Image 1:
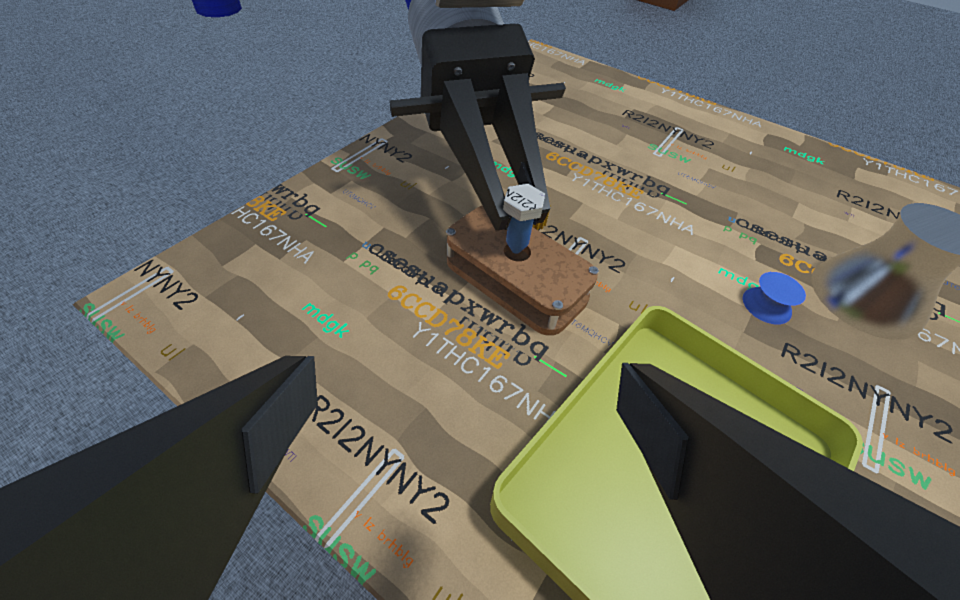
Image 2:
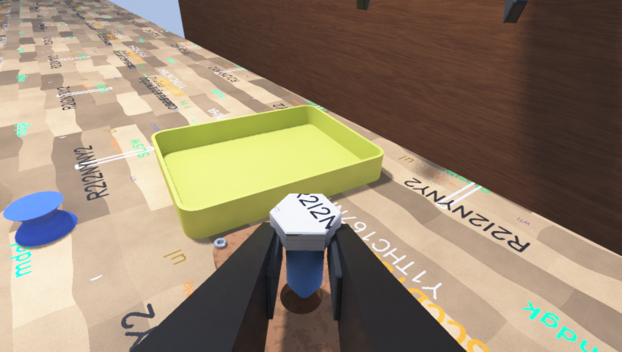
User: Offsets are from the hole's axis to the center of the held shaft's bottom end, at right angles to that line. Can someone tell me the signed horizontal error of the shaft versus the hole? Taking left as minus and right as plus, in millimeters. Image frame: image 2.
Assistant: +1.3 mm
